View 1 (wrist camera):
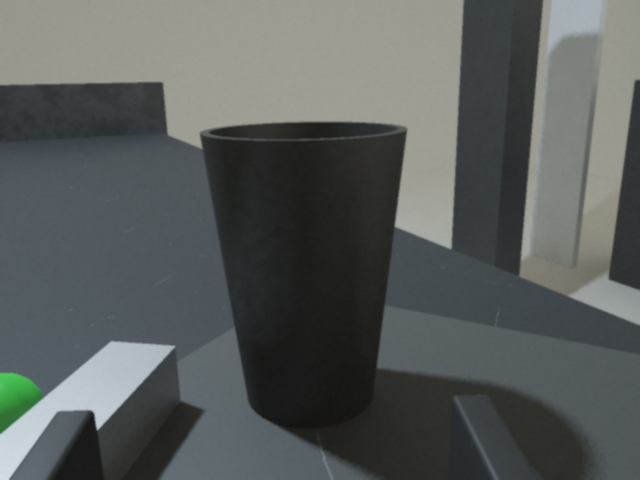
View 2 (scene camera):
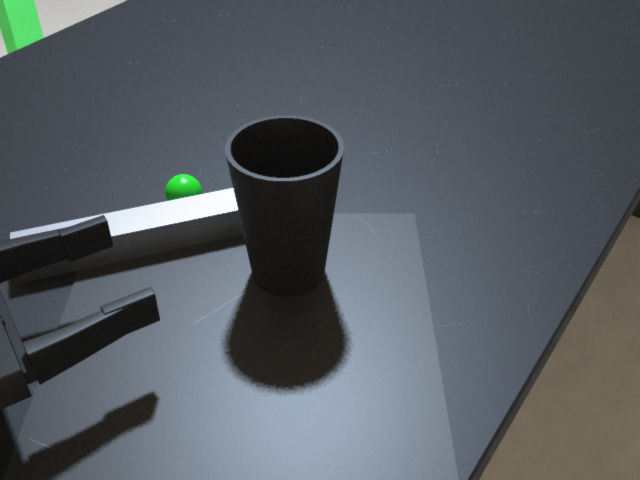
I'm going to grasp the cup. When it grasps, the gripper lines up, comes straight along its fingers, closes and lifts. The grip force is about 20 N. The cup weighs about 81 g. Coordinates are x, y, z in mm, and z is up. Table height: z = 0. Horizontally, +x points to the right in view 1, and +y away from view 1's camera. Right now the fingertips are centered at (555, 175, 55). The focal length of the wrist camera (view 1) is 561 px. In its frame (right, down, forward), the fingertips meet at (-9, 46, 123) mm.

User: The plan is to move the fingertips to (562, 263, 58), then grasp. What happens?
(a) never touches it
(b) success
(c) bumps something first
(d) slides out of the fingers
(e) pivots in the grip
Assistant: d
